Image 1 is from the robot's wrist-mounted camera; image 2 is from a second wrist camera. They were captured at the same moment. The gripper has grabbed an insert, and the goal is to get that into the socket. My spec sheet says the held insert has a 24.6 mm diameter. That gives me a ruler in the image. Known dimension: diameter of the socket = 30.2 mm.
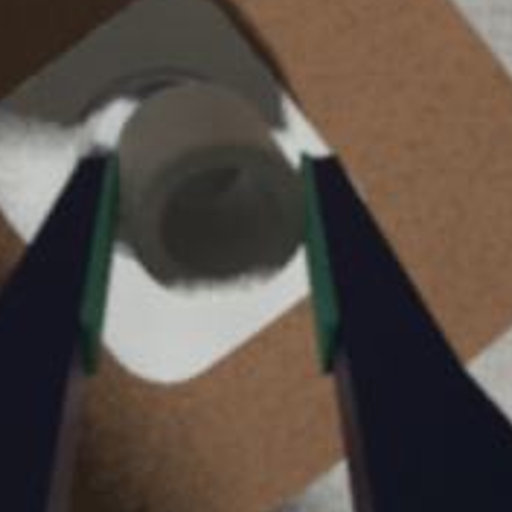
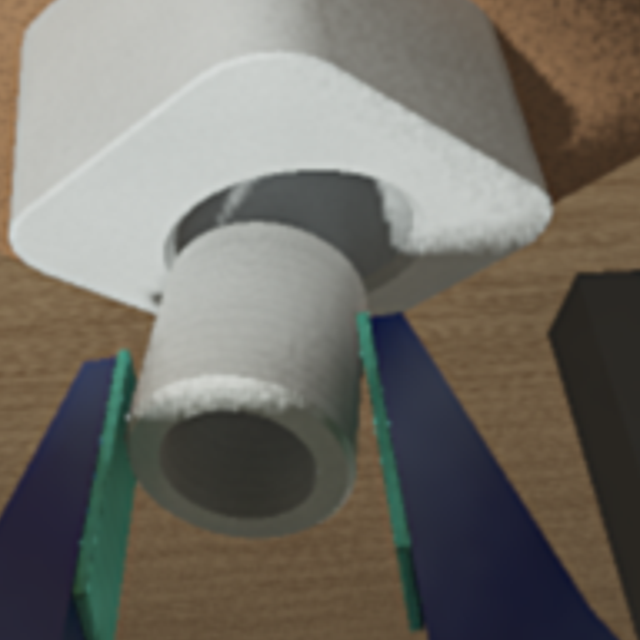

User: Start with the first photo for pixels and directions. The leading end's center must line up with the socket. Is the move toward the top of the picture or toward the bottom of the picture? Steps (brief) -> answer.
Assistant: Leading end at (192, 156), socket at (165, 167)
Gap along the axis ≈ 5.6 mm
Pushed straight in, it lands at (193, 154)
Its miss has a component of 12.7 px toward the top of the picture
Scale that way ≈ 6.06 px/mm
Offset = 12.7 / 6.06 = 2.1 mm
So: down
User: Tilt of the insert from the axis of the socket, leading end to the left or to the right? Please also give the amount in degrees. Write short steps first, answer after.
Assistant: Leading end at (192, 156)
20 mm back along its center line: (215, 210)
If it were straight, that would be at (190, 163)
The difference has a component of 25.2 px to the right
At about 7.38 px/mm, that's 25.2 / 7.38 = 3.4 mm
Its tail end leans asin(3.4 / 20) = 10° that way, so its leading end points to the left
So: left, 10 deg
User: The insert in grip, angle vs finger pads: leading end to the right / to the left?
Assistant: left
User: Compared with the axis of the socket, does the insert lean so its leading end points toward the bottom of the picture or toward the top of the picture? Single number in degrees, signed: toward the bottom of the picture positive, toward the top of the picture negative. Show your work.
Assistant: Leading end at (192, 156)
20 mm back along its center line: (215, 210)
If it were straight, that would be at (190, 163)
The difference has a component of 47.1 px toward the bottom of the picture
At about 7.24 px/mm, that's 47.1 / 7.24 = 6.5 mm
Its tail end leans asin(6.5 / 20) = 19° that way, so its leading end points toward the top of the picture
So: -19
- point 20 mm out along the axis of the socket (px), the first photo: (158, 176)
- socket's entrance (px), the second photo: (295, 247)
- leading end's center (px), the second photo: (266, 301)
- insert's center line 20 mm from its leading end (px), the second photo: (243, 431)
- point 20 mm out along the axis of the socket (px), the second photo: (316, 399)
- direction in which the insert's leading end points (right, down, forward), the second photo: [0.13, -0.49, 0.86]
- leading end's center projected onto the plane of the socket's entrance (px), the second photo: (262, 261)
